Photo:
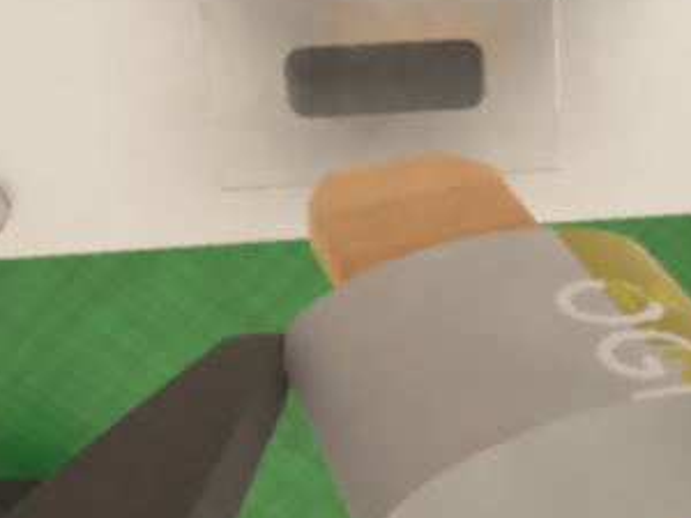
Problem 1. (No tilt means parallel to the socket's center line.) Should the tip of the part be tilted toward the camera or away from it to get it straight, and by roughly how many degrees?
Away from the camera, 4.3°
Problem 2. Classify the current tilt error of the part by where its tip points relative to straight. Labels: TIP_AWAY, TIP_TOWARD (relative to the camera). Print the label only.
TIP_TOWARD
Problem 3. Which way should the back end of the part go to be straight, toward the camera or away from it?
Toward the camera, by 4.3°.
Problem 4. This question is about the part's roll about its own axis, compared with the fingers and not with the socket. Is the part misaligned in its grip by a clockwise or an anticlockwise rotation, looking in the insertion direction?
Clockwise
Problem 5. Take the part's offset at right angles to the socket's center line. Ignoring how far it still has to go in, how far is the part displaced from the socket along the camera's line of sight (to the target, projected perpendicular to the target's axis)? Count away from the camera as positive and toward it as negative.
+4 mm
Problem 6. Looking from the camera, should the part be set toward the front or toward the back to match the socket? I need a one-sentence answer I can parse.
It should be set toward the front.
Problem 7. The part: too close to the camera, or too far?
Too far
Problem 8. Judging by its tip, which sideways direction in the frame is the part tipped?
Left
